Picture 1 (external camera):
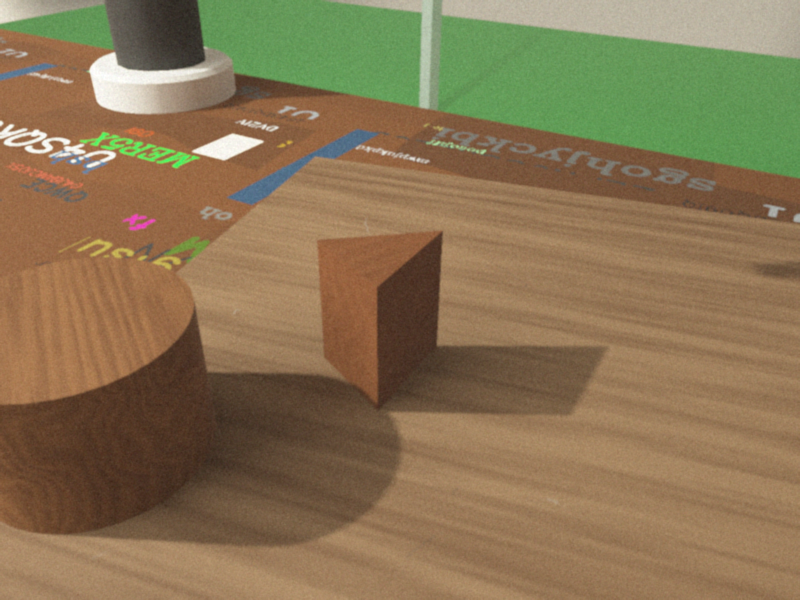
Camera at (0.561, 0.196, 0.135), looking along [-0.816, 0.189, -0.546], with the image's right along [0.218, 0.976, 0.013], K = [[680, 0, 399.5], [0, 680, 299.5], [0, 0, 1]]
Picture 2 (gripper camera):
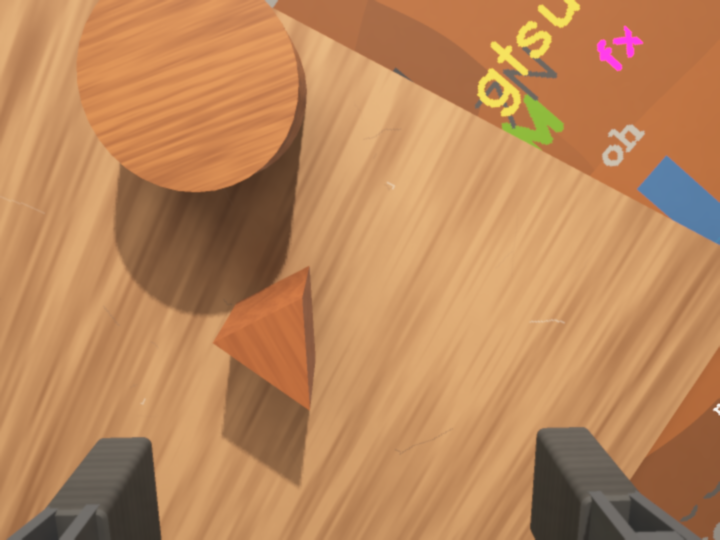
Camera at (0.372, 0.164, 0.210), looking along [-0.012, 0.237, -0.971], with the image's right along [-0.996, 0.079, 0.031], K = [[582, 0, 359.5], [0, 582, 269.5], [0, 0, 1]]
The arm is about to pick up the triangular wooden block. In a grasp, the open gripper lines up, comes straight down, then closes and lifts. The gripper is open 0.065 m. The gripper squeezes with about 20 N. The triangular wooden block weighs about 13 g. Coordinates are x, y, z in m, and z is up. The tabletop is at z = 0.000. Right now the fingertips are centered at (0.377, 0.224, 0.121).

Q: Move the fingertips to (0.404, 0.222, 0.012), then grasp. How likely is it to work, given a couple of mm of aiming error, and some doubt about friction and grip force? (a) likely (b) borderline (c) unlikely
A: a

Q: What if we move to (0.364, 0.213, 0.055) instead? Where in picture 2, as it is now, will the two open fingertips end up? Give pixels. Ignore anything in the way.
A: (270, 309) and (503, 306)

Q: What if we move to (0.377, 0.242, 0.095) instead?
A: (205, 490) and (496, 483)

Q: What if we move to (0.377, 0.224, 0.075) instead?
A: (214, 381) and (474, 375)

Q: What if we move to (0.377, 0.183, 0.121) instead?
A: (112, 258) and (528, 252)
